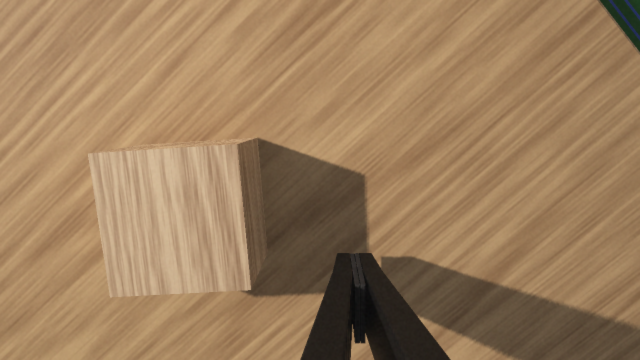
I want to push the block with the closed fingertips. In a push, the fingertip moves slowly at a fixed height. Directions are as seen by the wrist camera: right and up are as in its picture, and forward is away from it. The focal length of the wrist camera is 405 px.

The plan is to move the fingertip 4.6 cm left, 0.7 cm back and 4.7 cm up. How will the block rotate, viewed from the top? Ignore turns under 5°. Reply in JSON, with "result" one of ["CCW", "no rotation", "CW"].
{"result": "CCW"}

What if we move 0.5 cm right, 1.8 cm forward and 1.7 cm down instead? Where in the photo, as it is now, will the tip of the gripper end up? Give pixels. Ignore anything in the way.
(362, 306)

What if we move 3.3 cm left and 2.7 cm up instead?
(273, 211)

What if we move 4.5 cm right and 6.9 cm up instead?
(466, 108)

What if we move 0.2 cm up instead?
(354, 271)

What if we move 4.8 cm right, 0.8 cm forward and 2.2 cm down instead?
(464, 323)
